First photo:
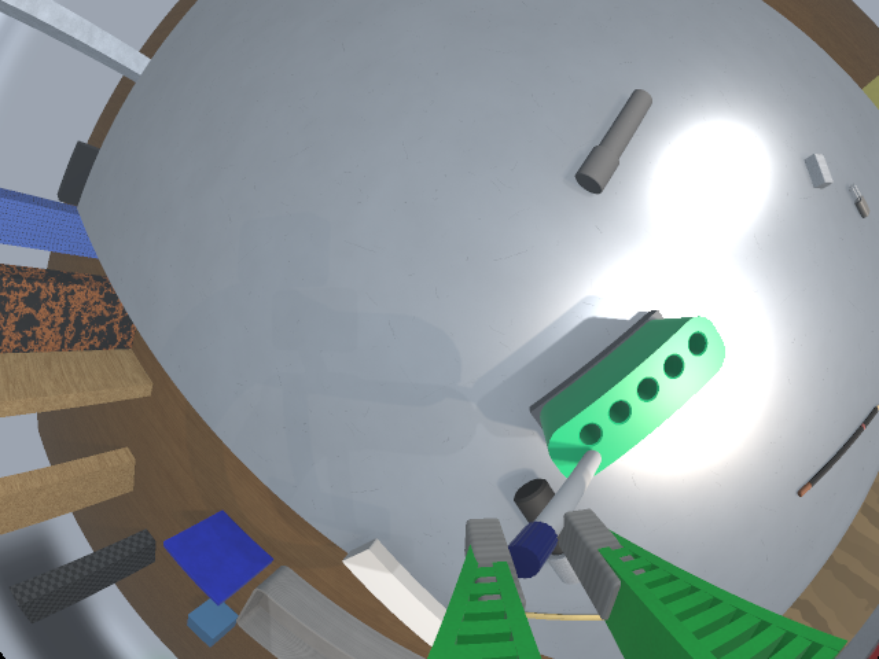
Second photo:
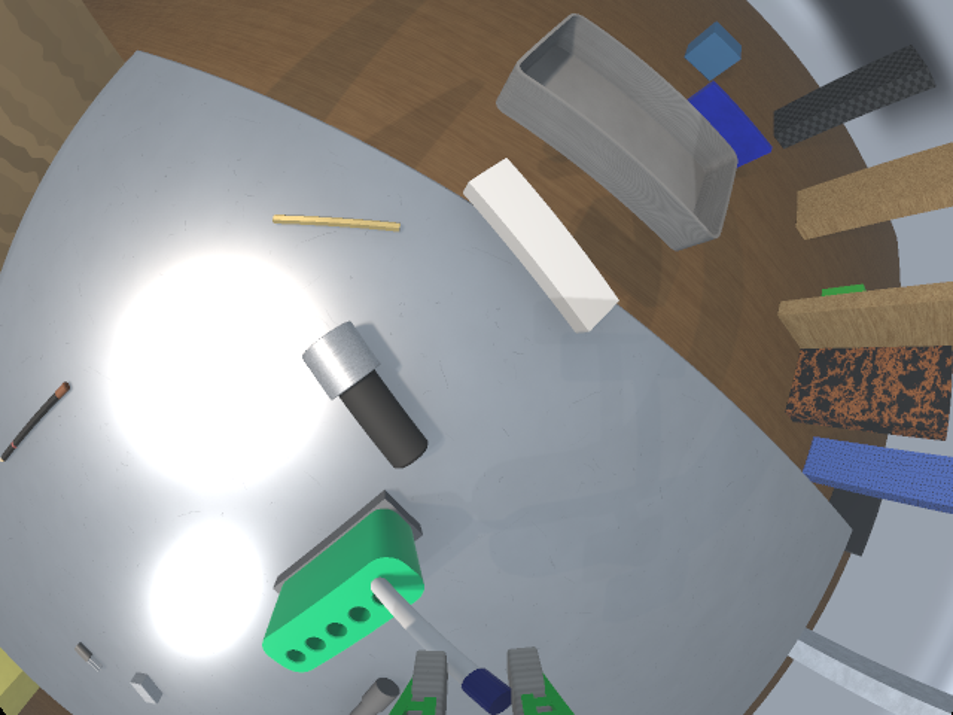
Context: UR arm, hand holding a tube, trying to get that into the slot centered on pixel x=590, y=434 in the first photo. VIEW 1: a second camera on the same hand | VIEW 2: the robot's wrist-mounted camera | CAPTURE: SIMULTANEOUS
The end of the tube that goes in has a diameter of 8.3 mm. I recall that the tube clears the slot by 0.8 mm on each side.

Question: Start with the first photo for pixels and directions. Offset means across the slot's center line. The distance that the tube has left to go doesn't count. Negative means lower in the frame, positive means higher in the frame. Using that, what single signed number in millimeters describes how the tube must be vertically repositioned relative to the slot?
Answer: +10 mm
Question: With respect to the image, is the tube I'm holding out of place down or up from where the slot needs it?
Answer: down
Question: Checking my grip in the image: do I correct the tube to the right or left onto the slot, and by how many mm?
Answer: Left, 1 mm
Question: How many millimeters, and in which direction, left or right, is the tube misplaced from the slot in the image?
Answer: 1 mm, right
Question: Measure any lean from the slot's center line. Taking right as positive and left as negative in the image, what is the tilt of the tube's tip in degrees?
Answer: 24°
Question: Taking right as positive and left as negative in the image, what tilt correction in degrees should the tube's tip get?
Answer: -24°
